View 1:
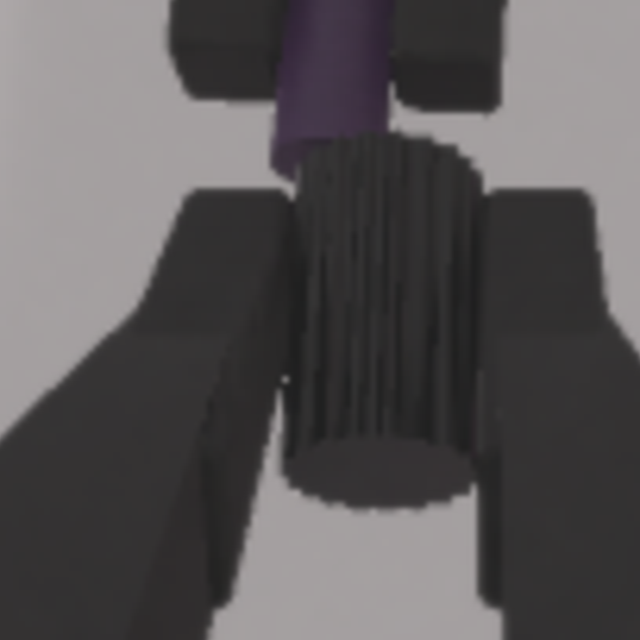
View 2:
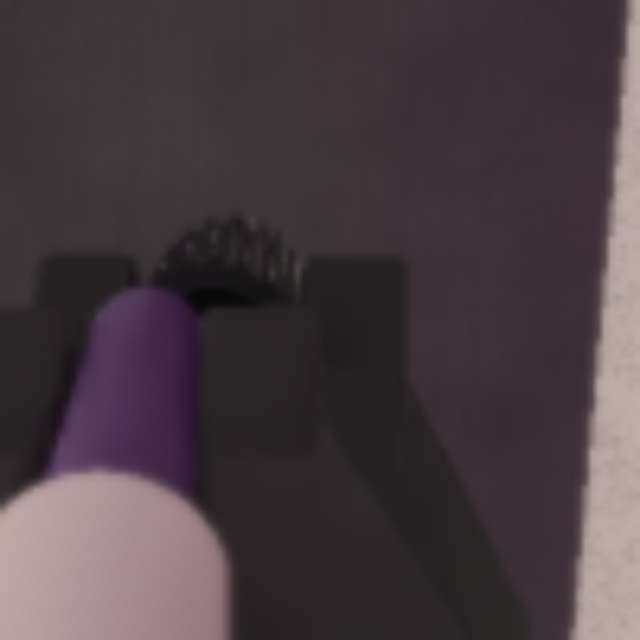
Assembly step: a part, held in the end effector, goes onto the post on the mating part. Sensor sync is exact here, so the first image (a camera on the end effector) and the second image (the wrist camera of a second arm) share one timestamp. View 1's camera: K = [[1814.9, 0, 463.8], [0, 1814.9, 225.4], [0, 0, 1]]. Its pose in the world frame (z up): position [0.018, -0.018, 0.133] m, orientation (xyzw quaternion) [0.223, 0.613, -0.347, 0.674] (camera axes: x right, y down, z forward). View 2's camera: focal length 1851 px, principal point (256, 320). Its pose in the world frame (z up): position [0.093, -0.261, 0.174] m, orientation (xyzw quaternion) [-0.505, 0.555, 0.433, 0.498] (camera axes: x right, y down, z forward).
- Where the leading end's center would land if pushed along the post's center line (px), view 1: (391, 166)
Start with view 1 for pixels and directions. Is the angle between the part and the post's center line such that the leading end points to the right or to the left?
Left
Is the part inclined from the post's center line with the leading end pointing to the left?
Yes
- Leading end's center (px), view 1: (390, 180)
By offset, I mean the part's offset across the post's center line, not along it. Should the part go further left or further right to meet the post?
left
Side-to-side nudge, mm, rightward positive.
-5 mm
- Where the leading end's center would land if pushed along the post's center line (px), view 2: (212, 350)
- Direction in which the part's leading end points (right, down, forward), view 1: [0.01, -0.86, 0.50]
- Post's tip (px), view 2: (147, 343)
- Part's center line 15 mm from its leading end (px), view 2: (226, 310)
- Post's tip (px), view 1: (327, 166)
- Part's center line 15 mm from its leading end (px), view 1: (384, 359)
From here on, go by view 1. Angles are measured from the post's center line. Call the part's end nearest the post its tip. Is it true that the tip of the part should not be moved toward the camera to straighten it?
No
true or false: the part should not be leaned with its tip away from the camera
true
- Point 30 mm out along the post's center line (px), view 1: (283, 550)
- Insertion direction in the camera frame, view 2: [0.00, 0.26, -0.96]
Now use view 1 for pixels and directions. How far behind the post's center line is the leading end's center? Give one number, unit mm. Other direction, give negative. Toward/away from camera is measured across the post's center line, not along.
-1
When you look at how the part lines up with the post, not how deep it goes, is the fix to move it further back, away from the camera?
Yes
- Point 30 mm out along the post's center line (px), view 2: (164, 254)
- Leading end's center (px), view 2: (212, 345)
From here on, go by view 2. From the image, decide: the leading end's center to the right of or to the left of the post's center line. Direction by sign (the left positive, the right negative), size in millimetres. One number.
-5
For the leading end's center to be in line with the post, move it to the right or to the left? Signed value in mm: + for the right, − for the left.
-5
